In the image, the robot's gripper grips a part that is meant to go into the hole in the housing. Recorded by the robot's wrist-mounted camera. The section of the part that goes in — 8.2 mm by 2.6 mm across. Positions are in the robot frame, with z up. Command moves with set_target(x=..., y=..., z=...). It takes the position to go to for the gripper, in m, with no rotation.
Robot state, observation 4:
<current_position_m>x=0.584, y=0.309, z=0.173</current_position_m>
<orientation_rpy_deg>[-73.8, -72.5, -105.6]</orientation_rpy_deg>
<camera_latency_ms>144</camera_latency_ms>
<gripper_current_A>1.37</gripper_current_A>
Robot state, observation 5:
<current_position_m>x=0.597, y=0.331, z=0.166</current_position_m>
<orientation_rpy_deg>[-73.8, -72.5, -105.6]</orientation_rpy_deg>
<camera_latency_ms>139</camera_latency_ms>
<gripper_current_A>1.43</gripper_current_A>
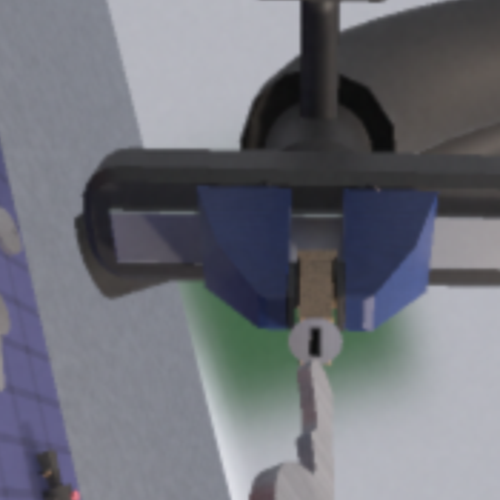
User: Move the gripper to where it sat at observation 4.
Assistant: set_target(x=0.584, y=0.309, z=0.173)
